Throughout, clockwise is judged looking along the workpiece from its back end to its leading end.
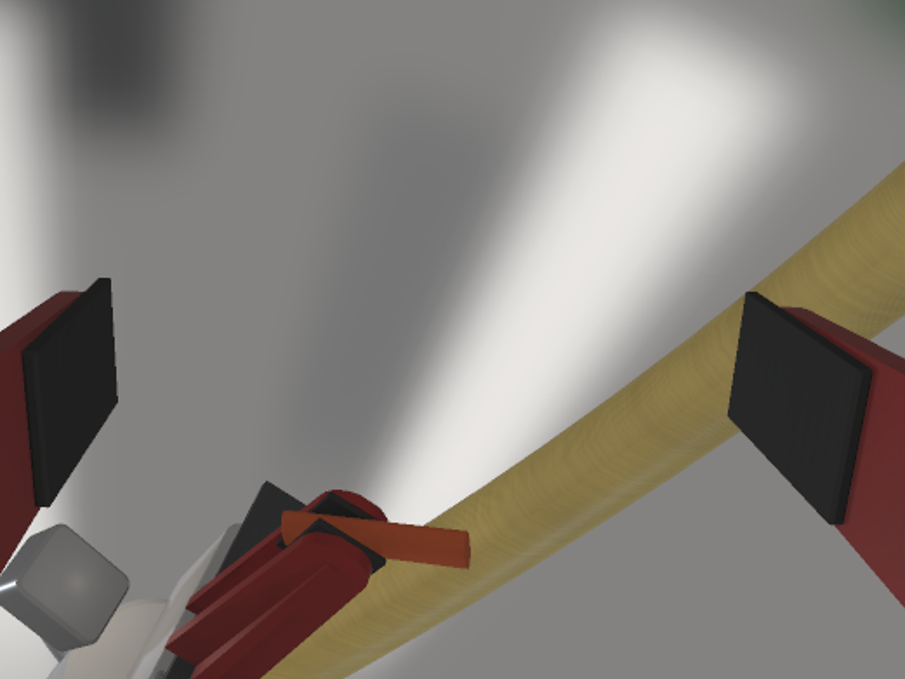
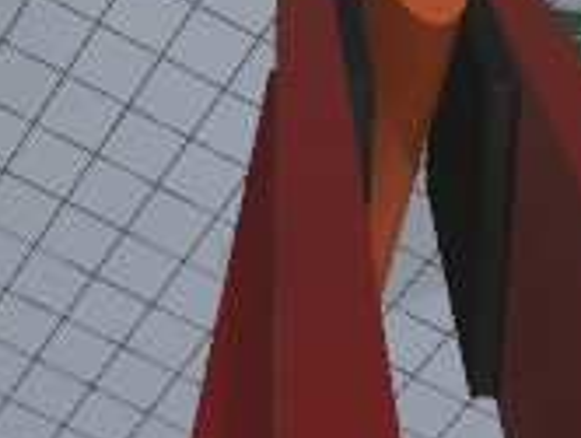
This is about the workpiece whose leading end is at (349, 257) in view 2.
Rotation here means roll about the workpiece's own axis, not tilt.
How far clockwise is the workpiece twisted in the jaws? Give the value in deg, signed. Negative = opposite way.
-16

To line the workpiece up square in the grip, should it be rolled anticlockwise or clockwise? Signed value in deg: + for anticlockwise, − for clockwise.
-16
